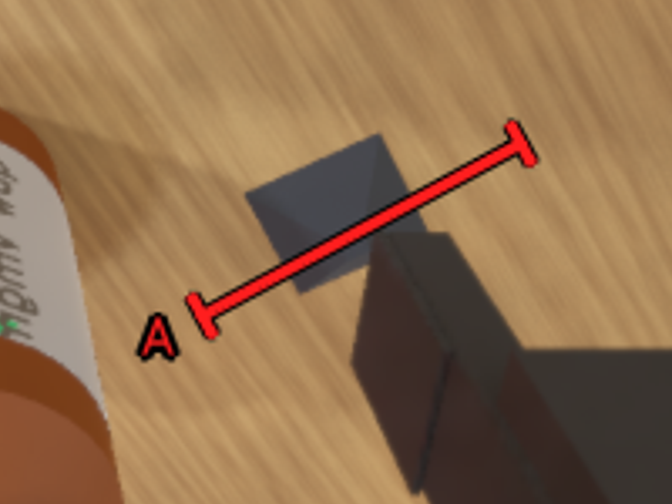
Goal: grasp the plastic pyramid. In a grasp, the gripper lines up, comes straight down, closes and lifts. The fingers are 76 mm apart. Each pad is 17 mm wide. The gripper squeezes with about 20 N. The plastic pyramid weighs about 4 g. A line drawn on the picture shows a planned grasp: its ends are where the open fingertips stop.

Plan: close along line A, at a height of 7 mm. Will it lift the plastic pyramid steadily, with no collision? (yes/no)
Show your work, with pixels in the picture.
Open fingertips: (202, 316) and (520, 143)
Way in: clear.
The fingers overlap it by 4 mm from their tips.
They meet a corner or a slope.
That's too steep for friction to hold.
Answer: no
